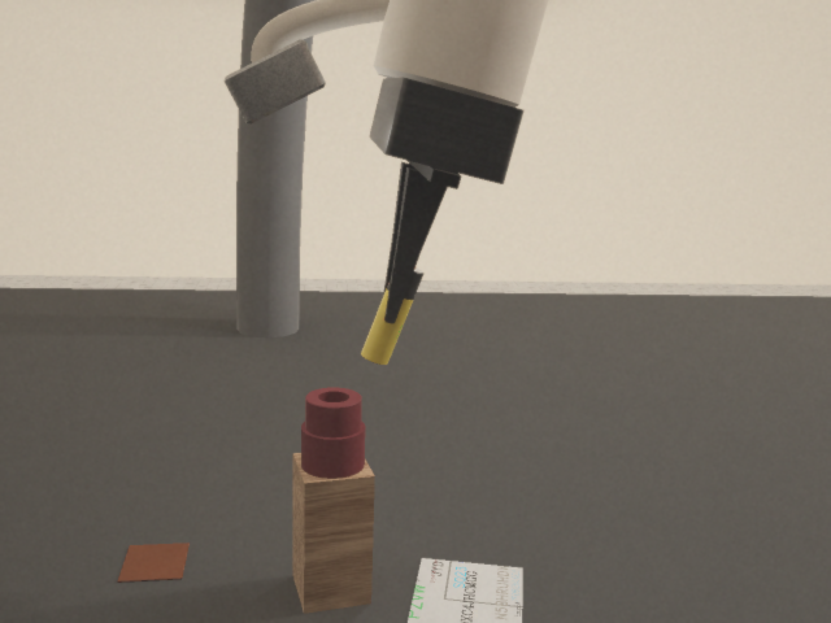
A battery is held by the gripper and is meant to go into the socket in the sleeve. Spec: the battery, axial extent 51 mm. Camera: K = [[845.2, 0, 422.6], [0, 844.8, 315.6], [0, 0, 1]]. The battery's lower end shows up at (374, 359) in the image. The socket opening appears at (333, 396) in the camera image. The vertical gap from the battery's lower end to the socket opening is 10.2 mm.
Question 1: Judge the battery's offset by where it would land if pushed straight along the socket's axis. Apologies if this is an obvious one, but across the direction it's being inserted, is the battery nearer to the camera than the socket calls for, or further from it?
further

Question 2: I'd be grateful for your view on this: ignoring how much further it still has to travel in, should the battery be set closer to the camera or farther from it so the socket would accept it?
closer

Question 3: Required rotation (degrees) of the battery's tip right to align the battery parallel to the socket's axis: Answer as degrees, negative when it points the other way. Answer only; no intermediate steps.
20

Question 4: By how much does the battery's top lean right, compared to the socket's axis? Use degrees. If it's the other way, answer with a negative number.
20
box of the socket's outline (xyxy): [317, 391, 349, 402]
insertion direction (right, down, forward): [-0.04, 0.96, 0.26]
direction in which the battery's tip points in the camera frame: [-0.37, 0.91, 0.21]
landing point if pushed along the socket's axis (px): (373, 378)
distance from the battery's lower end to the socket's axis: 33.0 mm
